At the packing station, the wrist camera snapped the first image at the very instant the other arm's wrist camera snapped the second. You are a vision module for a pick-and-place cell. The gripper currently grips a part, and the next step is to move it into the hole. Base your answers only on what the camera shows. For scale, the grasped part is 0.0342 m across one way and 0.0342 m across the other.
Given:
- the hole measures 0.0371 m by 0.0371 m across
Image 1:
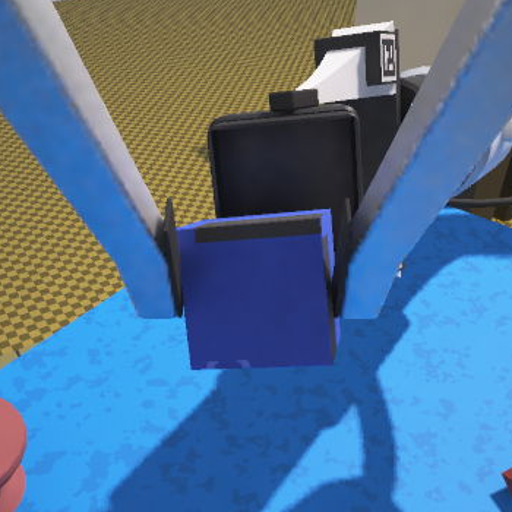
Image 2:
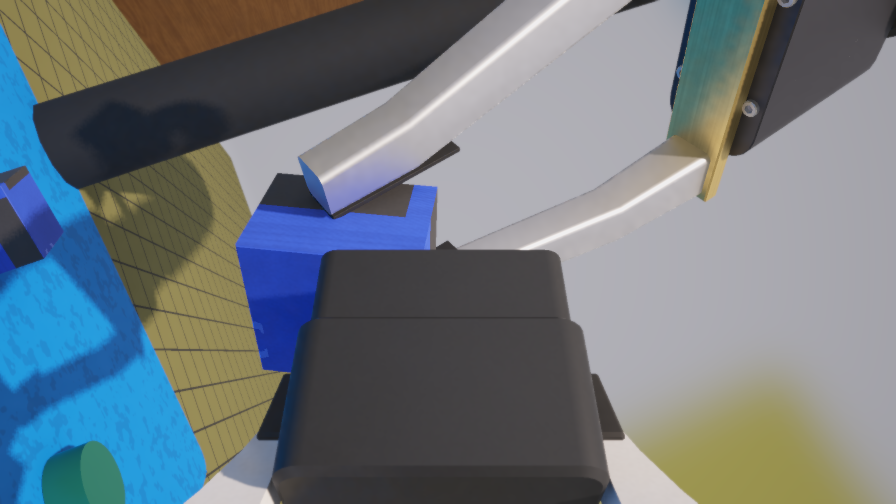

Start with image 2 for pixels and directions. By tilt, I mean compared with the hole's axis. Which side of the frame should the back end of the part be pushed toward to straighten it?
Left
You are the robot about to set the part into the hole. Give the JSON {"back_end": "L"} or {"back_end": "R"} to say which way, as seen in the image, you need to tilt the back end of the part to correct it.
{"back_end": "L"}
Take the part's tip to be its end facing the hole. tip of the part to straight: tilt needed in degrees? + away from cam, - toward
+7°
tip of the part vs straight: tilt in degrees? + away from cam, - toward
-7°
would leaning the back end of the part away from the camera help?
no
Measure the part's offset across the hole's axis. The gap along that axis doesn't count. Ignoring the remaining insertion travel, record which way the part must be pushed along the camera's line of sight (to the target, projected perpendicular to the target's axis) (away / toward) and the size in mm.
Toward, 8 mm
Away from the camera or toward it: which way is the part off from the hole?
away
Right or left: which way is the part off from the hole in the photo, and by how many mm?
Left, 20 mm
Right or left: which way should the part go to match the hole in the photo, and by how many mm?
Right, 20 mm
